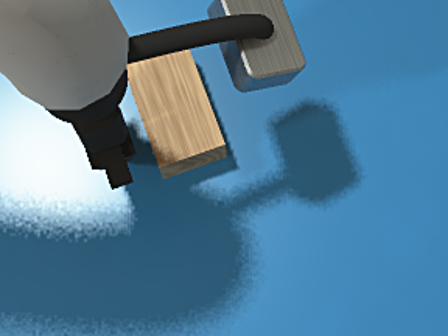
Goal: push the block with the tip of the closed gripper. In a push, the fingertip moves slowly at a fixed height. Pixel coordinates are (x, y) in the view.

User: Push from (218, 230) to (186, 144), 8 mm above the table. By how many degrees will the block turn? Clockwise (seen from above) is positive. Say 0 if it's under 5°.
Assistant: 0

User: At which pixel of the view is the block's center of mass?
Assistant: (174, 111)
